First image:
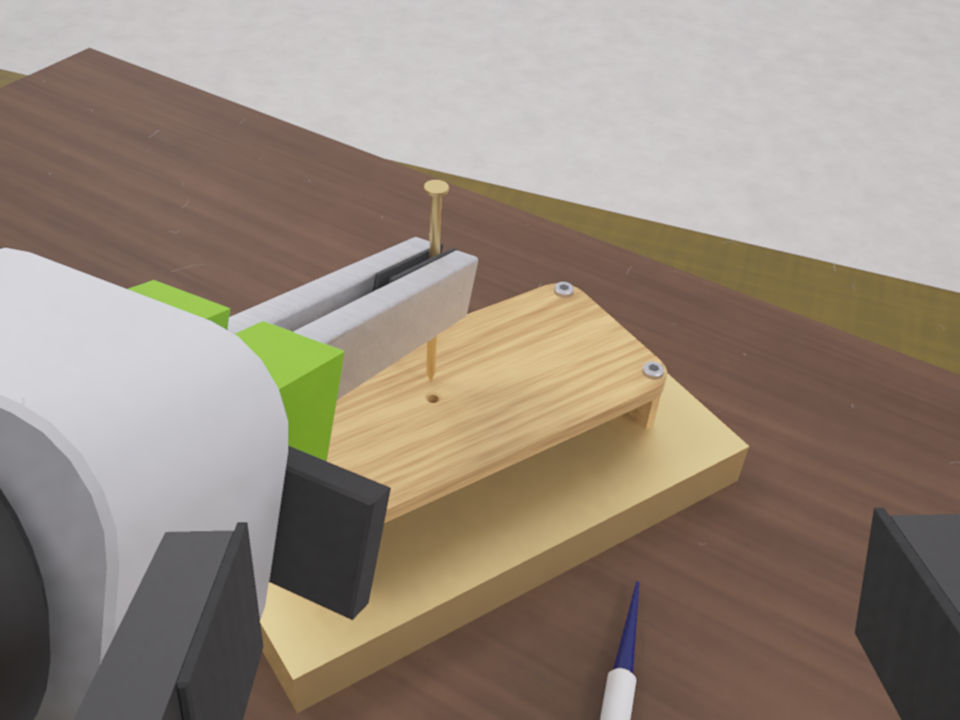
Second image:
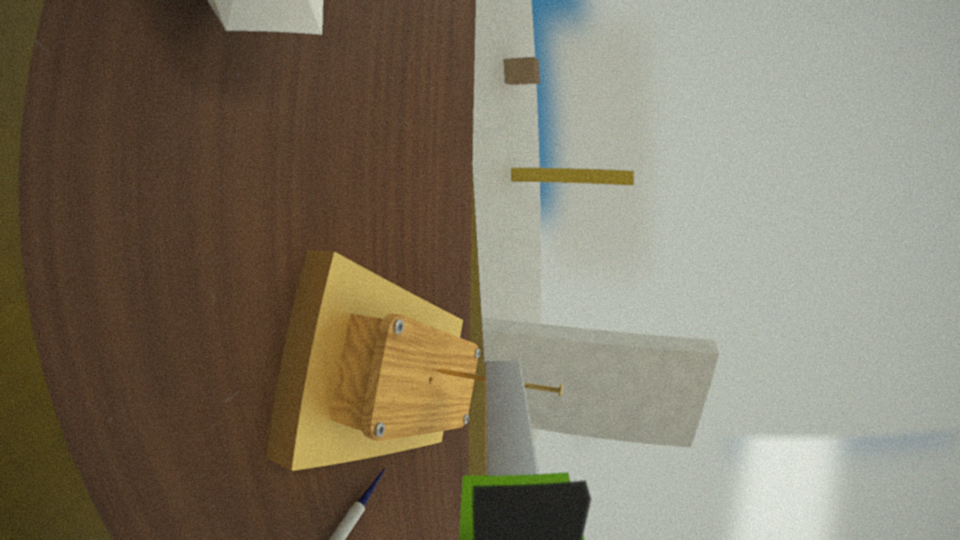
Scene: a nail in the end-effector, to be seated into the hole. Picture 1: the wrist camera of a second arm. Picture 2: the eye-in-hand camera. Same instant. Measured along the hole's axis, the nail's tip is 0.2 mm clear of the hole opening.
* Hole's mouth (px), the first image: (433, 397)
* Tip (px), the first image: (430, 381)
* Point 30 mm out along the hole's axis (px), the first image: (436, 313)
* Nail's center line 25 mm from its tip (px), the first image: (432, 313)
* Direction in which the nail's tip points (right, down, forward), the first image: [-0.05, 0.74, 0.67]
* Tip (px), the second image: (435, 369)
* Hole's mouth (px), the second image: (430, 380)
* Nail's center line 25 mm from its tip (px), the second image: (481, 378)
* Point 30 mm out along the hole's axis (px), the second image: (487, 391)
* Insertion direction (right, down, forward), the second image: [-0.94, -0.08, 0.34]
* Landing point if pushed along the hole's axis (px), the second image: (435, 369)
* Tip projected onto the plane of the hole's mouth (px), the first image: (430, 382)
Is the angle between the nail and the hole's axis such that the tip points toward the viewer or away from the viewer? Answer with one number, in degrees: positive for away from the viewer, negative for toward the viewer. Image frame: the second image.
0
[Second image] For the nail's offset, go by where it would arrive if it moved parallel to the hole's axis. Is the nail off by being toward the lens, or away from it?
Away from the lens, 2.5 mm.
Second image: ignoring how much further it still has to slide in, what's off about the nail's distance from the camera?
it's too far
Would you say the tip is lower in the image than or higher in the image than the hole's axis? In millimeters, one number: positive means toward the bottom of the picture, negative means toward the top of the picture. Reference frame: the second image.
-5.7
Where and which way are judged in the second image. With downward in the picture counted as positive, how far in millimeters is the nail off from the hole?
-5.7 mm
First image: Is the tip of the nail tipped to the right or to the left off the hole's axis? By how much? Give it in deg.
0°
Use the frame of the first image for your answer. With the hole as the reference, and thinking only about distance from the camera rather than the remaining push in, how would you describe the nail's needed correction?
Closer to the camera
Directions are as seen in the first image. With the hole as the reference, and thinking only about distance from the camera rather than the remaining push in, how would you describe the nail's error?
Further from the camera than the target
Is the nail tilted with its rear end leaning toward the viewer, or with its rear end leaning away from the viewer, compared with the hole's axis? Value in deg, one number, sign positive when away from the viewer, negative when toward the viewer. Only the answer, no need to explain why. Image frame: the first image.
0
